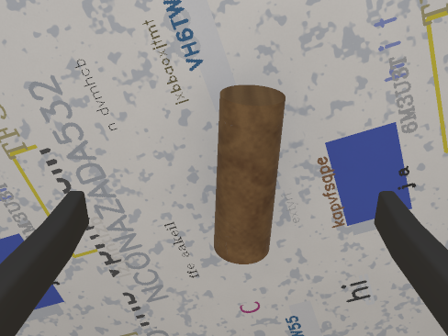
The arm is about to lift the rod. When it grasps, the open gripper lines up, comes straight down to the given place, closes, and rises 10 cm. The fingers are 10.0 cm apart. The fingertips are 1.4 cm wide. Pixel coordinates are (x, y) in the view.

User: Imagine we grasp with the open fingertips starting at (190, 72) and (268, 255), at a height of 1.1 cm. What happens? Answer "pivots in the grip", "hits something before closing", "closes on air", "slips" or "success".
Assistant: success
